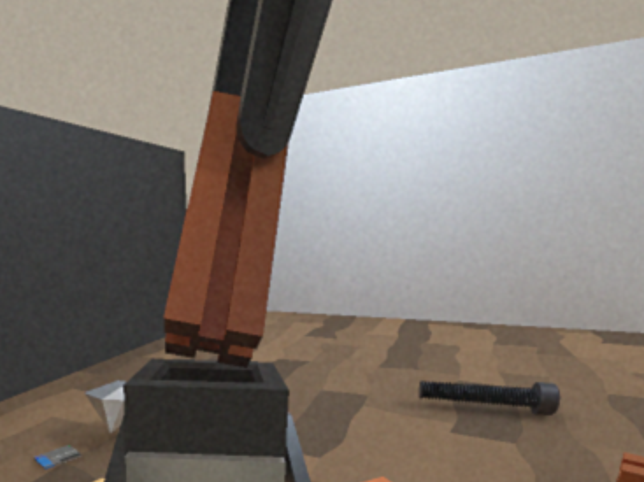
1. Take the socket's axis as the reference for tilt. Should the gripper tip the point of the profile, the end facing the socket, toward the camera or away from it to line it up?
Away from it
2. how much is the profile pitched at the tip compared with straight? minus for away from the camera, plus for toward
+29°
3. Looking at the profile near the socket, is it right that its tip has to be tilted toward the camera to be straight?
No
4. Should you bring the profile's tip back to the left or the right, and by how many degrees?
The right, 8°
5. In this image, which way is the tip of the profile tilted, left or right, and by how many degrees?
Left, 8 degrees
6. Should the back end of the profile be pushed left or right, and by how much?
Left, 8°
